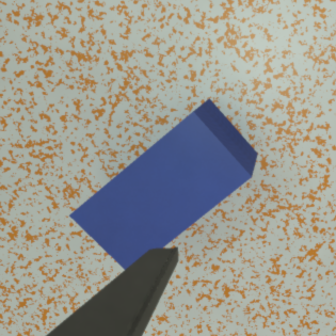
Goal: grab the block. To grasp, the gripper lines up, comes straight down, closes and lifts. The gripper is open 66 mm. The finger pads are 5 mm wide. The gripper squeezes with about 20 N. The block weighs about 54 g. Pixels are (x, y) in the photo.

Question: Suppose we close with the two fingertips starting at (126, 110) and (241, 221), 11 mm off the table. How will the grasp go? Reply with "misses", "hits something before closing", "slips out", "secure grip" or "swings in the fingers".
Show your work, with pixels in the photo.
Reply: Way in: clear.
The fingers overlap it by 19 mm from their tips.
Width at the pads: 31 mm
Once gripped, the pads press on it head-on.
Weight: about 54 g
Center of mass: (171, 181), 7 mm horizontally from the middle of where it's gripped
The pads can hold that.
Answer: secure grip
